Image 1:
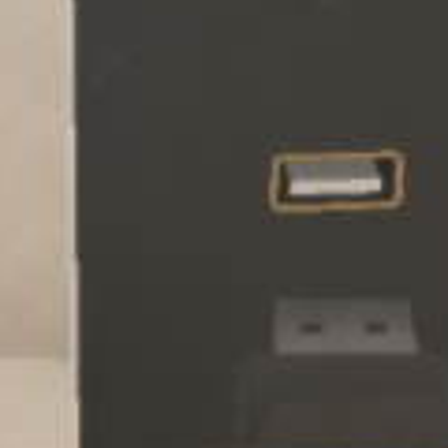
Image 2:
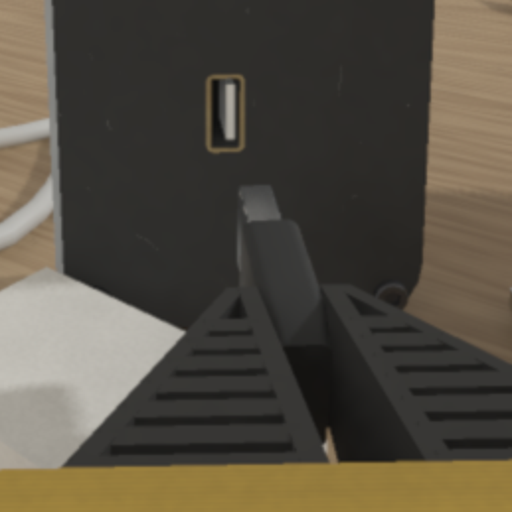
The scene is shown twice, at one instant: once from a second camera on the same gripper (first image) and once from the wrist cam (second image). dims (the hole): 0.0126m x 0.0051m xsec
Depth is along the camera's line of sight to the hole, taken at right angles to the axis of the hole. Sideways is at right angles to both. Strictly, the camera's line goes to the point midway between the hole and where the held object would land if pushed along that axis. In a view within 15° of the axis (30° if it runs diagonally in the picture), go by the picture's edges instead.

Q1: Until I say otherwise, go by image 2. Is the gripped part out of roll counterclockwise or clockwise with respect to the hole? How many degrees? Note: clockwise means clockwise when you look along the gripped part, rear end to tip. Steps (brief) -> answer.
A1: Across its tip, its midline runs from [237, 222] to [269, 221]
Matched to the hole, that would run from [237, 222] to [269, 221]
So it's rolled about 0°
Final answer: 0°
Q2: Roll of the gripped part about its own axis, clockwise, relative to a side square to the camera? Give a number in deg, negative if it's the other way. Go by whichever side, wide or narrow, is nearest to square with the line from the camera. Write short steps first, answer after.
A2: Across its tip, its midline runs from [237, 222] to [269, 221]
Square to the camera, that would run from [237, 226] to [269, 218]
So it's rolled about 14° clockwise
Final answer: 14
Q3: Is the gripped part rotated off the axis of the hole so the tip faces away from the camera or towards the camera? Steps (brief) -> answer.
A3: Tip at [253, 222]
30 mm back along its center line: [294, 372]
If it were straight, that would be at [292, 346]
The difference has a component of 27.2 px away from the camera
At about 8.0 px/mm, that's 27.2 / 8.0 = 3.4 mm
Its rear end leans asin(3.4 / 30) = 7° that way, so its tip points towards the camera
Final answer: towards
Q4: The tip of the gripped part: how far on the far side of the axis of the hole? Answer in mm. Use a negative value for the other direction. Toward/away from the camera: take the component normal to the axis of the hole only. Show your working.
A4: Image 2: tip at [253, 222], hole at [225, 113]
Image 1: tip at [340, 321], hole at [337, 181]
Let g be the gap along the axis, d the offset away from image 2's camera, and s the offset to the right in image 2
s ≈ -1.0 mm
In image 2 it looks 15.4 mm out along the axis: 0.37 g + 0.93 d + 0.01 s = 15.4
In image 1 it looks 11.5 mm out along the axis: 0.4 g - 0.07 d + 0.91 s = 11.5
Solving: g = 31.7 mm, d = 4.0 mm
Final answer: 4.0
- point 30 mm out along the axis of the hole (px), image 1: [385, 308]
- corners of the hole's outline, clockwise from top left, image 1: [277, 160], [397, 156], [395, 201], [276, 205]
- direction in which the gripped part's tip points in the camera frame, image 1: [0.13, -0.24, 0.96]
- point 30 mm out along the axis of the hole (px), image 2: [250, 189]
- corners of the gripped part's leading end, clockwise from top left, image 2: [237, 185], [270, 184], [268, 258], [236, 259]
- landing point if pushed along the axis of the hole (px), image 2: [226, 137]
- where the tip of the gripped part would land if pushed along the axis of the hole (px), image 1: [297, 184]
